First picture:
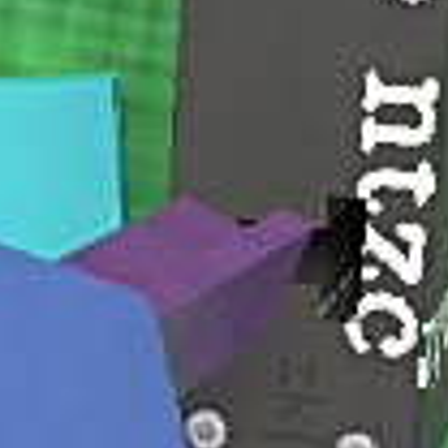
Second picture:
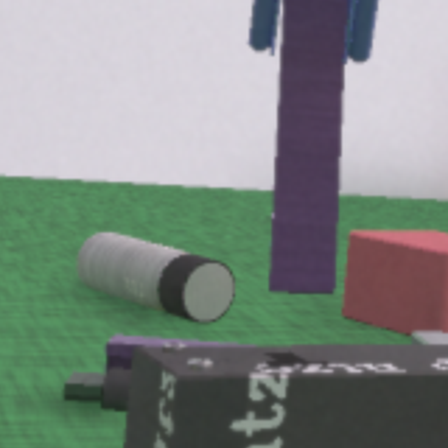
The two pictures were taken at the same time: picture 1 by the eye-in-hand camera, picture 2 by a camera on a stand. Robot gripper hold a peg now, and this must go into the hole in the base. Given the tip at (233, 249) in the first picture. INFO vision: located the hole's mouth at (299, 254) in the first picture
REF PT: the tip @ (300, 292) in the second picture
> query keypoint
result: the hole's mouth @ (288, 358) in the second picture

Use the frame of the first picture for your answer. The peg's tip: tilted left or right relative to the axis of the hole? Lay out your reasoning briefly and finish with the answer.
Tip at (233, 249)
10 mm back along its center line: (190, 274)
If it were straight, that would be at (204, 276)
The difference has a component of 14.2 px left
At about 11.59 px/mm, that's 14.2 / 11.59 = 1.2 mm
Its tail end leans asin(1.2 / 10) = 7° that way, so its tip points right
Final answer: Right

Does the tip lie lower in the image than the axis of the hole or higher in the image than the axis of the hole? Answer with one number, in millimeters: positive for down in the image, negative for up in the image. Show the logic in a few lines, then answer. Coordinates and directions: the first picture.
Tip at (233, 249), hole at (299, 254)
Gap along the axis ≈ 11.1 mm
Pushed straight in, it lands at (262, 222)
Its miss has a component of 28.6 px up in the image
Scale that way ≈ 10.35 px/mm
Offset = 28.6 / 10.35 = 2.8 mm
Final answer: -2.8

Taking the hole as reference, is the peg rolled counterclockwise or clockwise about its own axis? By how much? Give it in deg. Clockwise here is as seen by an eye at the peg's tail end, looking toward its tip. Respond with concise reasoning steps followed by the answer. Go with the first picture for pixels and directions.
Across its tip, its midline runs from (182, 220) to (286, 278)
Matched to the hole, that would run from (178, 240) to (291, 258)
So it's rolled about 20° clockwise
Final answer: 20° clockwise
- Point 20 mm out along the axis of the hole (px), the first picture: (247, 308)
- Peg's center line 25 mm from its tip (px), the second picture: (307, 152)
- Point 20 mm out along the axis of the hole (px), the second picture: (299, 244)
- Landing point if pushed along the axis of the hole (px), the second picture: (294, 354)

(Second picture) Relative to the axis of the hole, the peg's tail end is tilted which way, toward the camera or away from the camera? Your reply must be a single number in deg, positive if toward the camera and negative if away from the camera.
-6
